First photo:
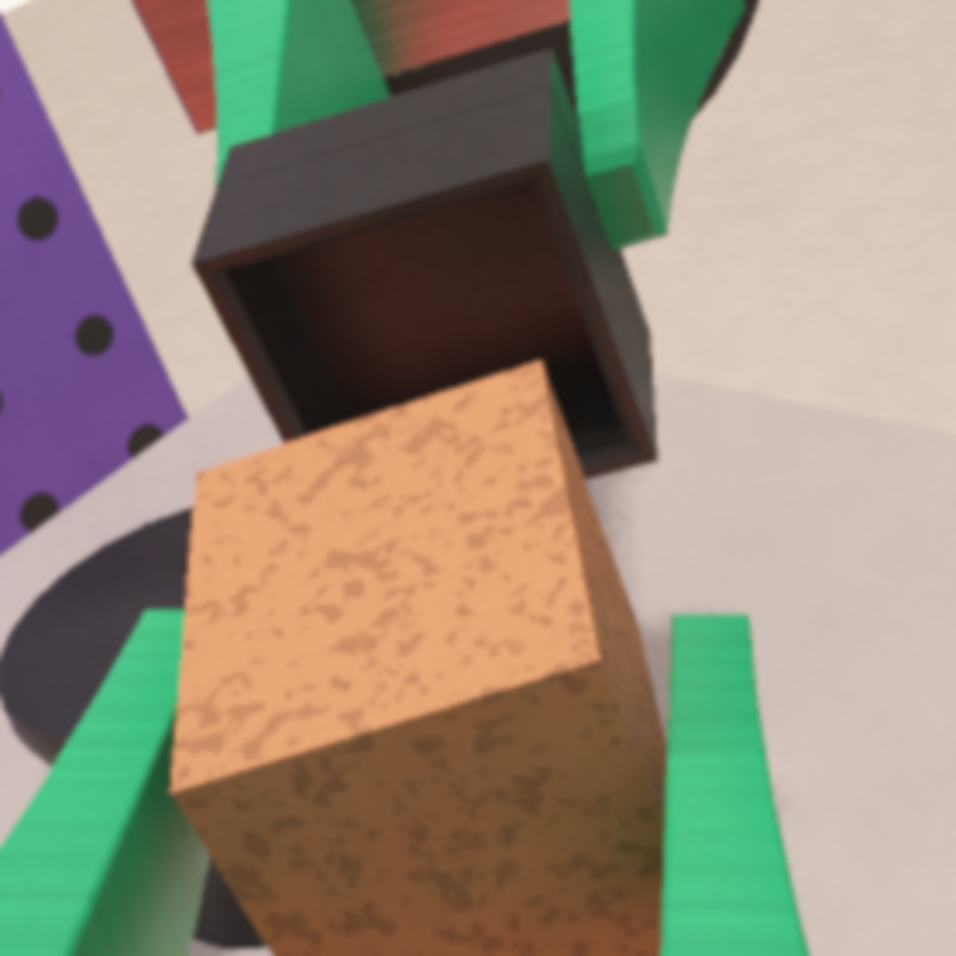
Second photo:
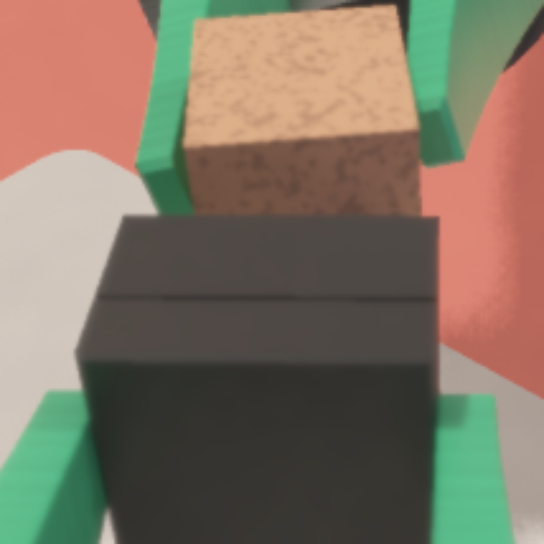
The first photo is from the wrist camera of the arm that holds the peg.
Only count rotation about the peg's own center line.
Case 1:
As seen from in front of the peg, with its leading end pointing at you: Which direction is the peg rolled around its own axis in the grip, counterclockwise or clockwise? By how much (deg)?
15 deg clockwise
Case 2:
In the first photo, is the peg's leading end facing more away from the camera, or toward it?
away
